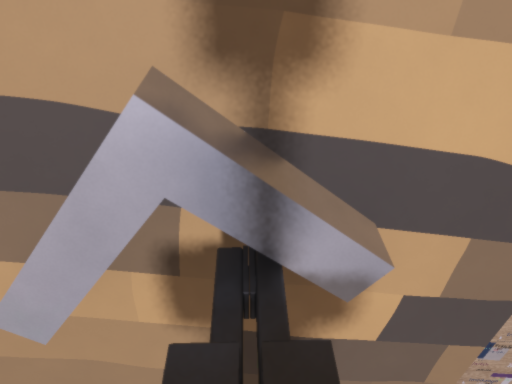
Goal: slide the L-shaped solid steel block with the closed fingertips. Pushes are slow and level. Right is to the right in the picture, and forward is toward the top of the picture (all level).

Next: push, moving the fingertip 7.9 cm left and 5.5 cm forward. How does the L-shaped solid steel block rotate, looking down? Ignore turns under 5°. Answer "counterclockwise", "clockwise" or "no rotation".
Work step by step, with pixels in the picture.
The push goes from [248, 257] to [3, 140].
In the picture, it goes mostly left.
The center of mass is at [170, 219].
The push's line passes through the center of mass.
Pushing left, through the center of mass, slides it with almost no turn.
Answer: no rotation

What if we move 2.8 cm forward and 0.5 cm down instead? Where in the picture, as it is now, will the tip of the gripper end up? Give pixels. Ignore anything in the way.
[247, 195]

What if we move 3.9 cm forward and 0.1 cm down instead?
[247, 177]
